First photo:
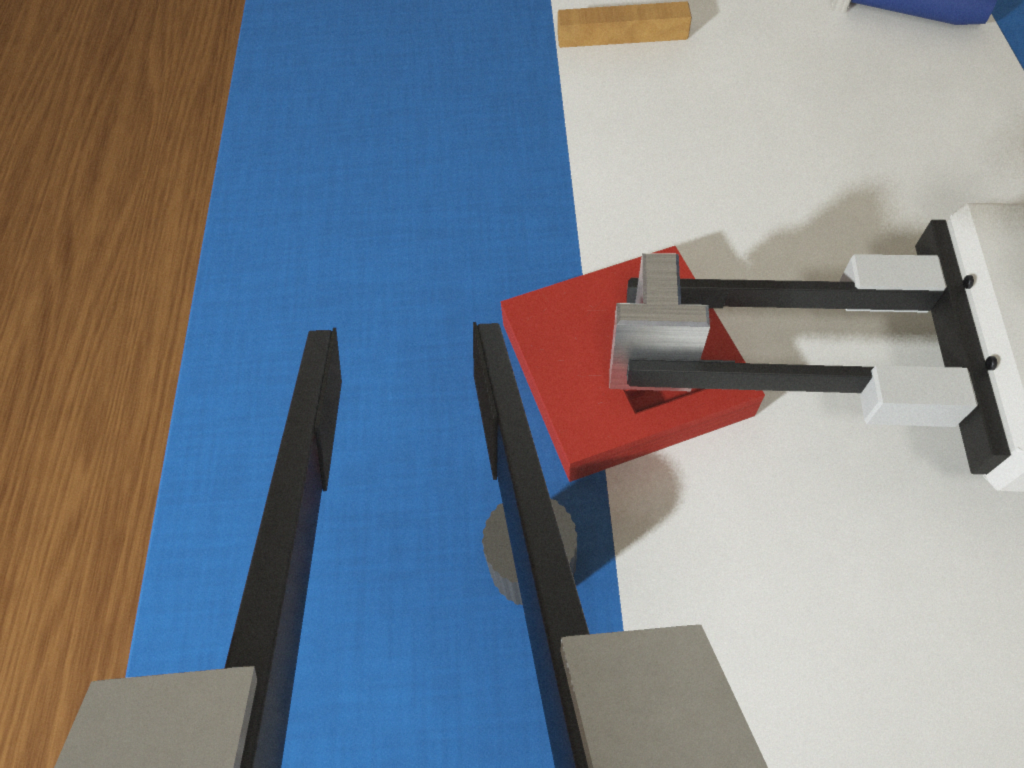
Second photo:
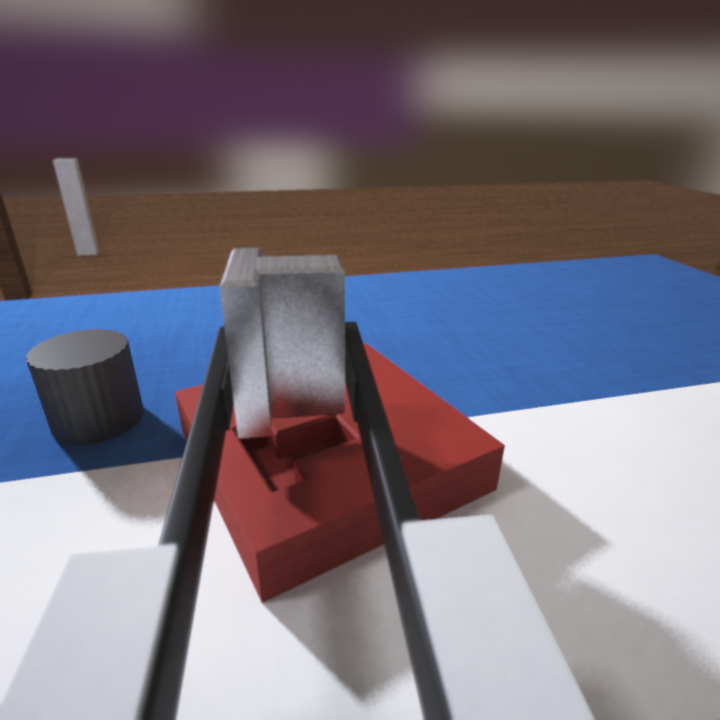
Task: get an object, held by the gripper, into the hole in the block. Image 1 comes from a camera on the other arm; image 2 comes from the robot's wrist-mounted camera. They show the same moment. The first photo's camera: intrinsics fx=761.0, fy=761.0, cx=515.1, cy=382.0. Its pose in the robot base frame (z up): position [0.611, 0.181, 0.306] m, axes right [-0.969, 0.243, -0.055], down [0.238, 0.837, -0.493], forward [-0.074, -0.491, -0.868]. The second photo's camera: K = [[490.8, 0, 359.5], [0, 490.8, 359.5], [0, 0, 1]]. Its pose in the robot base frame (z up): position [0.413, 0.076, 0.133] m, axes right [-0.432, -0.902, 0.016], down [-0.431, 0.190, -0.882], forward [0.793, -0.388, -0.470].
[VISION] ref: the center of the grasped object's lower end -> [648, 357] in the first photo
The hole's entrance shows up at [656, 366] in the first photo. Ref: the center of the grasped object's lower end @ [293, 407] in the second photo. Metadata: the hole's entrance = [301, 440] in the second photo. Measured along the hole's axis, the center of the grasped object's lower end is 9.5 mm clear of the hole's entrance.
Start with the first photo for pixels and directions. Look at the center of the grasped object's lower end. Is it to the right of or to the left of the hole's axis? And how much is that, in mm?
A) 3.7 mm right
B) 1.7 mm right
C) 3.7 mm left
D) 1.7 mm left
C
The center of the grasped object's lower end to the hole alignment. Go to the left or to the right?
right
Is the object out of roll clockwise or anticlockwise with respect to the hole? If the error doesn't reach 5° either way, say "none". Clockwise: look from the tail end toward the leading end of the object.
clockwise
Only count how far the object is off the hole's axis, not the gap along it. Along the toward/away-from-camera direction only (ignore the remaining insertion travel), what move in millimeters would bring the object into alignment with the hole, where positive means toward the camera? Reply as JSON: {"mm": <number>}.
{"mm": -2.6}
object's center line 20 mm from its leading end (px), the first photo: [654, 329]
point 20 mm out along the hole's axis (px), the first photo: [662, 339]
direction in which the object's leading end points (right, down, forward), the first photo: [0.06, 0.49, 0.87]
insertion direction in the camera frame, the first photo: [0.06, 0.49, 0.87]
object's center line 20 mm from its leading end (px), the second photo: [289, 350]
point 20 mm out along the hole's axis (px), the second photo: [298, 385]
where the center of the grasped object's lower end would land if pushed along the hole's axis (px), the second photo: [294, 432]
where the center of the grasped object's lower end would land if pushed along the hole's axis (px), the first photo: [646, 369]
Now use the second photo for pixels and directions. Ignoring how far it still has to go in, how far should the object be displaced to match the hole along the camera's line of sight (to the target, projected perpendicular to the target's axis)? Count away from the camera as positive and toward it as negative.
-4.1 mm
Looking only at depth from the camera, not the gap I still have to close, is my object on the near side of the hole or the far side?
It's on the far side.
